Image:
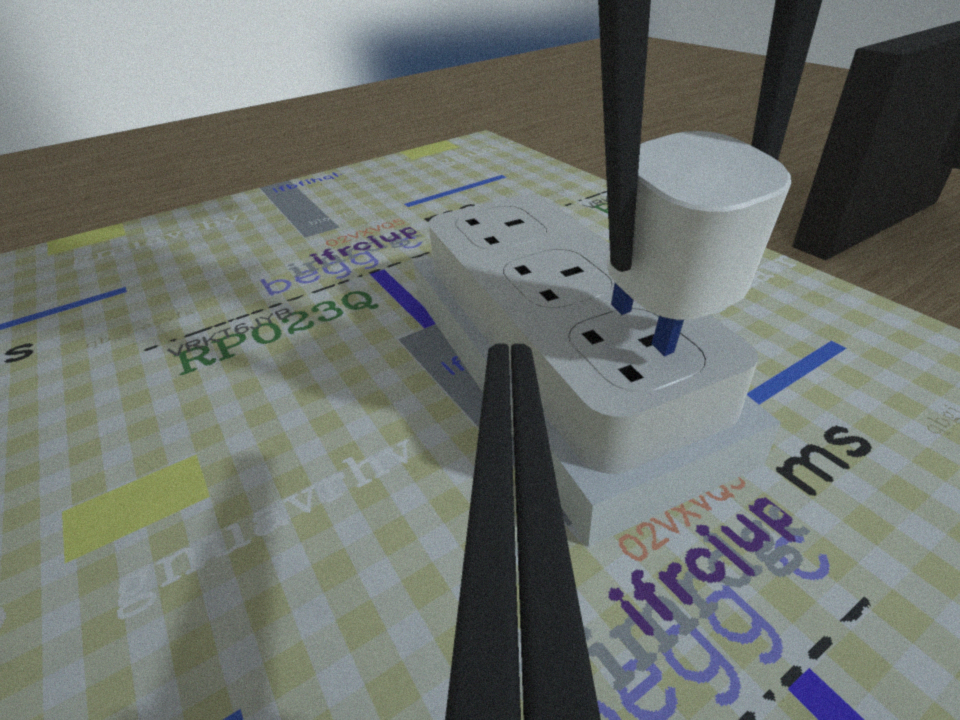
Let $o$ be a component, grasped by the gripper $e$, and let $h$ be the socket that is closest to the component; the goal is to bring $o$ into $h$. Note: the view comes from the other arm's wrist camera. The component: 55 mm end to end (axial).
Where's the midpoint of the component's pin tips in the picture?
[663, 319]
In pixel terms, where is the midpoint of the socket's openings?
[634, 346]
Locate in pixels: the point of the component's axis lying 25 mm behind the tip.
[680, 258]
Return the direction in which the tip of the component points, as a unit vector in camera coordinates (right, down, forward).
[0.03, 0.69, 0.72]
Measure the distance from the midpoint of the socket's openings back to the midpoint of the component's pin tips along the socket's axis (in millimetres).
7
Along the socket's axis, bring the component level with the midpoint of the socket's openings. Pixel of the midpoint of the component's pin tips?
[660, 336]
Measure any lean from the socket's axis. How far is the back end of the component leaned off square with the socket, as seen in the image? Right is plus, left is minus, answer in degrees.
3°
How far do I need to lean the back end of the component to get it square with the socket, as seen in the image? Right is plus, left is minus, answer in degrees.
-3°
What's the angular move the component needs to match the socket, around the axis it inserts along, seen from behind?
2 degrees clockwise
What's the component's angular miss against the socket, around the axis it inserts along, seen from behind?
2 degrees counterclockwise
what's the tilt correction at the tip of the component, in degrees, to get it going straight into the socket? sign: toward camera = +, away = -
+7°
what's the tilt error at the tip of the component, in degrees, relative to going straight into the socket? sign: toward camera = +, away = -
-7°
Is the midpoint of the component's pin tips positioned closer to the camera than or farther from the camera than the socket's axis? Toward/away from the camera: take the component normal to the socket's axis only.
farther
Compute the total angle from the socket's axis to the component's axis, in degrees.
8
